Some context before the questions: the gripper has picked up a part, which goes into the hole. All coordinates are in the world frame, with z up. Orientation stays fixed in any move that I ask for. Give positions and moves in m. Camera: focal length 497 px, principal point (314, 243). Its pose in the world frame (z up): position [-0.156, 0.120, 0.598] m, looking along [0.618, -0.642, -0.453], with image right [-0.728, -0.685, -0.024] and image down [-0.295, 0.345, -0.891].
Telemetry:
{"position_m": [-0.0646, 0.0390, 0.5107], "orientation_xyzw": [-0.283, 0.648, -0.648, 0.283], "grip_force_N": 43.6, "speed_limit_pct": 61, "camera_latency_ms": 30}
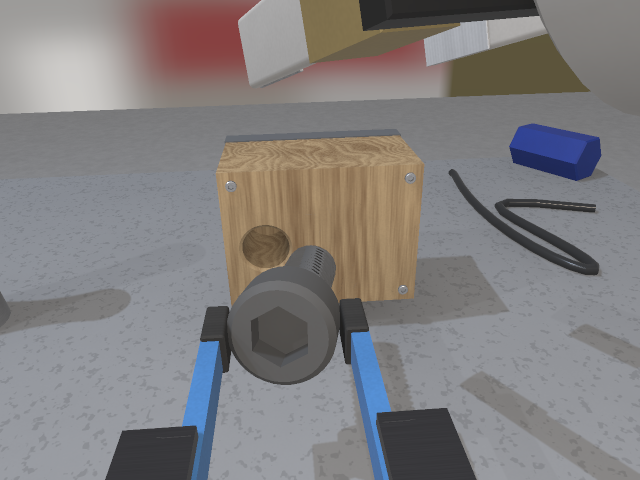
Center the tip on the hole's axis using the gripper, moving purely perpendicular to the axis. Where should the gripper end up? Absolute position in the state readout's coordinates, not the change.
[-0.0520, 0.0526, 0.5116]
